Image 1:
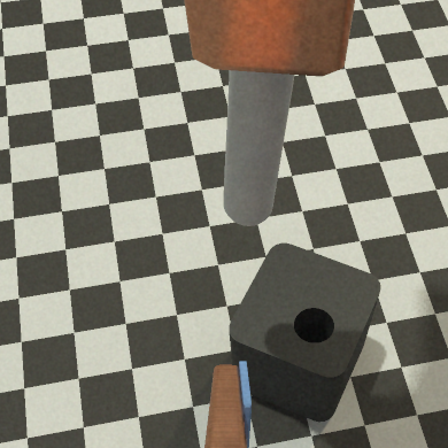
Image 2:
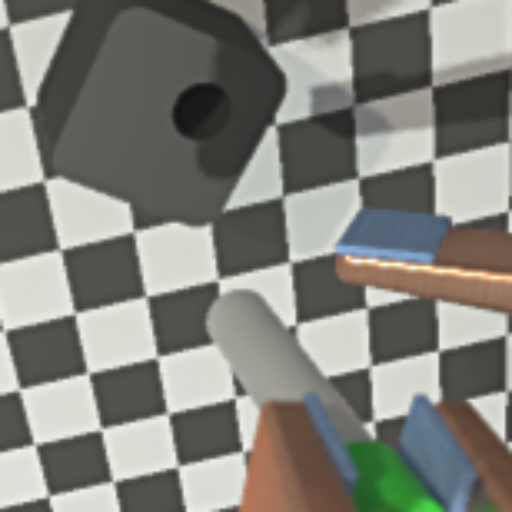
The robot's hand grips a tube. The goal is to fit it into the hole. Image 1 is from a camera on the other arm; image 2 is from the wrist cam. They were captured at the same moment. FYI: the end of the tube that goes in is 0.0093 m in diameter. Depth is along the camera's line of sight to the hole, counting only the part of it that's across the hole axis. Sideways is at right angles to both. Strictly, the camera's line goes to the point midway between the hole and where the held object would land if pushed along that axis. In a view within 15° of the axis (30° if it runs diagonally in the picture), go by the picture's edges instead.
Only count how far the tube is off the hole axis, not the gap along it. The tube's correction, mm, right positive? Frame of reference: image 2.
9 mm
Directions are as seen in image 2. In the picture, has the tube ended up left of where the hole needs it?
Yes
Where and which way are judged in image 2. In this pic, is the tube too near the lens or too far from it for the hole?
Too far
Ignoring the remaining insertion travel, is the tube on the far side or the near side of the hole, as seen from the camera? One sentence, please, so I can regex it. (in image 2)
It is on the far side.
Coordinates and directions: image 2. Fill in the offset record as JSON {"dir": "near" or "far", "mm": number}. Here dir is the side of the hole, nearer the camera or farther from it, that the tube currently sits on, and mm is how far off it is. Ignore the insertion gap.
{"dir": "far", "mm": 12}
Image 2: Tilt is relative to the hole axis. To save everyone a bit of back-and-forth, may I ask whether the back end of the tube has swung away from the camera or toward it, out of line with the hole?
Toward
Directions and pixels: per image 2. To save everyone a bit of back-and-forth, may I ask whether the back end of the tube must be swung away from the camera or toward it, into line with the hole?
Away
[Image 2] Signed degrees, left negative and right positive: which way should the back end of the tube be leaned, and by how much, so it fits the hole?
-6°
